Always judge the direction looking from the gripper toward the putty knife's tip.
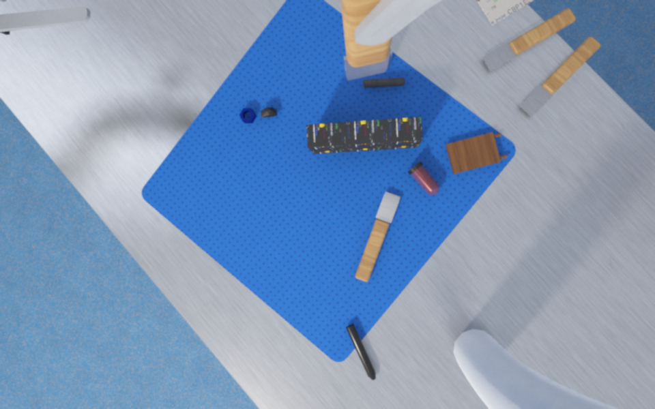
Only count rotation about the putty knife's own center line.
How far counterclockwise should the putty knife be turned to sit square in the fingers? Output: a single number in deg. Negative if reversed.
-10

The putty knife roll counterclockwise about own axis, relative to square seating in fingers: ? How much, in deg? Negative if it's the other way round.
10

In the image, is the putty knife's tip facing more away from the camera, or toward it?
away
